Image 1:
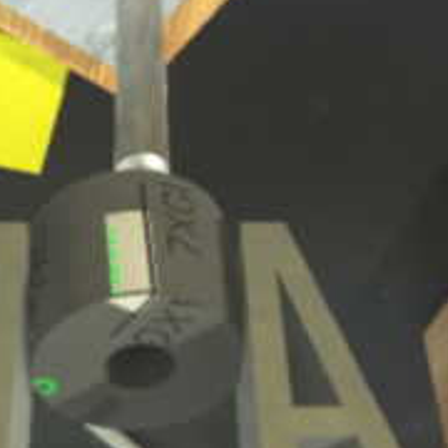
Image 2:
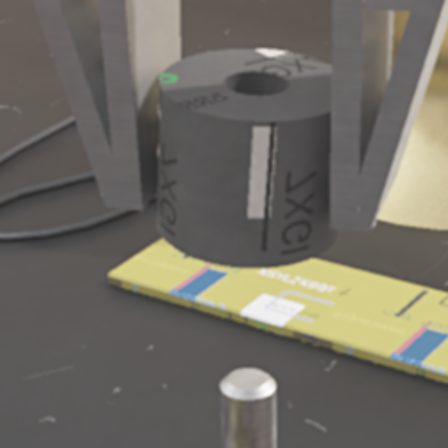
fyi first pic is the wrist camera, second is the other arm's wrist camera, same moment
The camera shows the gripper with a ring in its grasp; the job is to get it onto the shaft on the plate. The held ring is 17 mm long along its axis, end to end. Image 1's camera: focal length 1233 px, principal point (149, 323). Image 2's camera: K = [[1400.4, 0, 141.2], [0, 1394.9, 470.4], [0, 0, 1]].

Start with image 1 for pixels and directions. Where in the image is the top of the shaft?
(142, 179)
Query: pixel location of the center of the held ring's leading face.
(127, 240)
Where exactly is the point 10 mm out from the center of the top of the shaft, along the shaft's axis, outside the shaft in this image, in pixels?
(143, 238)
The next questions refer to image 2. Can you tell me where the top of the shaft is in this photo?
(247, 379)
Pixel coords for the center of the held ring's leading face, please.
(247, 226)
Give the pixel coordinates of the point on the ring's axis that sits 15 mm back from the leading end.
(255, 102)
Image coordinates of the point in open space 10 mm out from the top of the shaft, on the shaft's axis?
(247, 304)
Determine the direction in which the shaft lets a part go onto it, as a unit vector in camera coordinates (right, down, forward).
[0.05, 0.82, 0.57]
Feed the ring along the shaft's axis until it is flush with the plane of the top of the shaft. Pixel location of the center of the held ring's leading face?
(247, 351)
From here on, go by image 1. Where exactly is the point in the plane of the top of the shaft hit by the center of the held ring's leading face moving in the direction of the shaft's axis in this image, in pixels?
(127, 138)
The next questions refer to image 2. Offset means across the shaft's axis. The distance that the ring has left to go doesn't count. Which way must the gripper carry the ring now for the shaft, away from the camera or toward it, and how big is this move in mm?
Toward the camera, 6.6 mm.
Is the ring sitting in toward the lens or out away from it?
out
